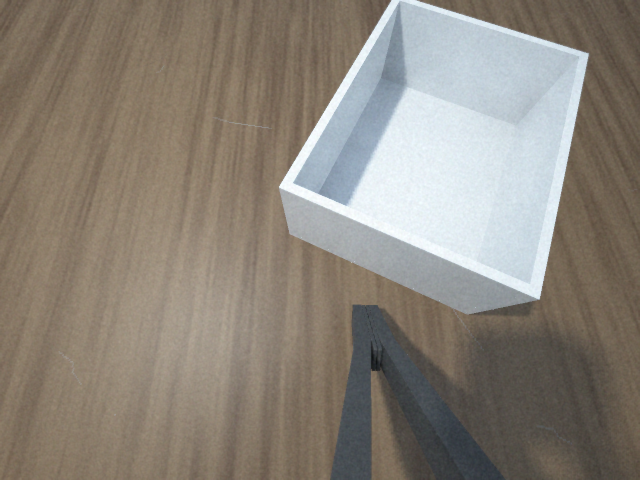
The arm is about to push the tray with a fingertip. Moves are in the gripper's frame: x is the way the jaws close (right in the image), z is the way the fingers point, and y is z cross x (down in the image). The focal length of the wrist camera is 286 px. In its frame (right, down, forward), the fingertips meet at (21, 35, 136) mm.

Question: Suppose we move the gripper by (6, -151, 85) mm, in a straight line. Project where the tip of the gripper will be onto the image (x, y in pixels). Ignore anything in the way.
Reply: (368, 14)

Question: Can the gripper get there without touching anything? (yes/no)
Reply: no

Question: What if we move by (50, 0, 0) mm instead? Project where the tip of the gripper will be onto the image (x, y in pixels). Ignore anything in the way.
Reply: (468, 315)

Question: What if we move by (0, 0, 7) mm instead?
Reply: (362, 306)

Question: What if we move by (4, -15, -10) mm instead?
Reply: (378, 298)
